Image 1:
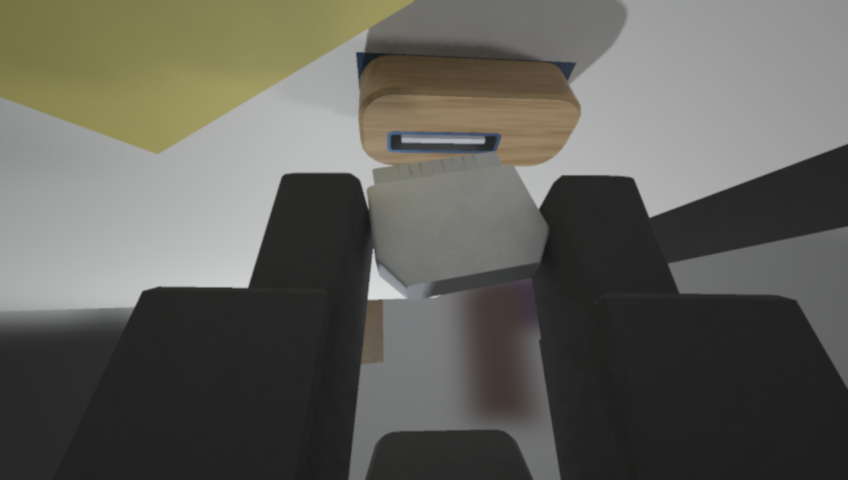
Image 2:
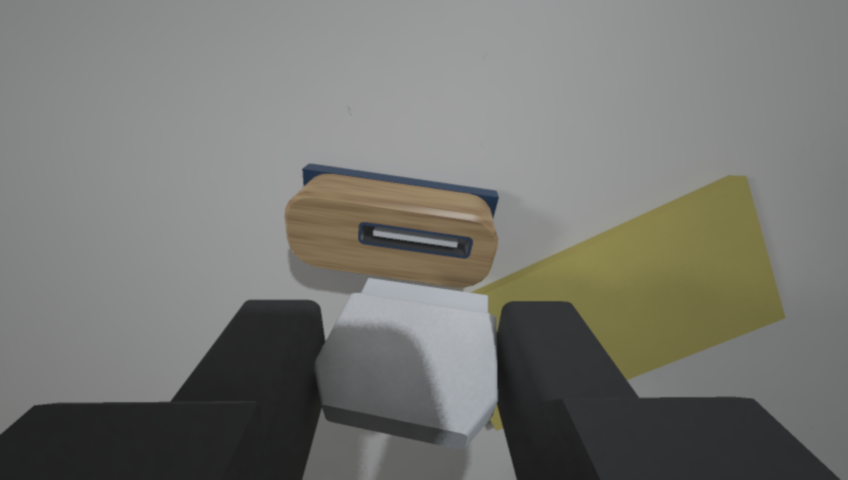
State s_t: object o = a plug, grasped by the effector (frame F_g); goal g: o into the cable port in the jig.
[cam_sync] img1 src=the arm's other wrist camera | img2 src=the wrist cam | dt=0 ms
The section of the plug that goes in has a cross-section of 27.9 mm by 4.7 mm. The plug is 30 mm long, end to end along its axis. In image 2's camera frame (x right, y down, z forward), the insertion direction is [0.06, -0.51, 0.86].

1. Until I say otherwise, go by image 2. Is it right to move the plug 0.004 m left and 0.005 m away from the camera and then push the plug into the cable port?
Not yet. That move goes the wrong way. Tilt the plug's rear end 6.3° right and 4.7° toward the camera, pivoting on its leading end. Twist it 5.3° clockwise, as seen from its rear end. Shift the plug 0.004 m left and 0.005 m toward the camera. Then push it straight in.
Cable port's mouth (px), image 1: (444, 142)
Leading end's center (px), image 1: (435, 167)
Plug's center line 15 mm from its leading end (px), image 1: (451, 216)
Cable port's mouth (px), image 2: (415, 240)
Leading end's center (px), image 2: (426, 293)
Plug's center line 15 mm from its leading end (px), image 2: (412, 347)
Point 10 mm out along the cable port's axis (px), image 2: (411, 262)
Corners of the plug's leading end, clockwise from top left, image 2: (367, 277), (488, 294), (485, 309), (369, 291)
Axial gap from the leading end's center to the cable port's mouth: 0.014 m
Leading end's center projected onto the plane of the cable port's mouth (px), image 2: (429, 258)
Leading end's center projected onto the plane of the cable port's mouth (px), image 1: (429, 126)
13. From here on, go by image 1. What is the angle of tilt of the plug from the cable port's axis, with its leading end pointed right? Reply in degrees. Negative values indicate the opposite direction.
-7.2
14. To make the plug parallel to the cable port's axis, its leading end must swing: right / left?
Right
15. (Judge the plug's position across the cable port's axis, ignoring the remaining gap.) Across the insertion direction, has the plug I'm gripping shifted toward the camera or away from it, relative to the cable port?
It has shifted toward the camera.
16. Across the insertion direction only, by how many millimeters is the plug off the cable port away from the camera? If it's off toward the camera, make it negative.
-6 mm
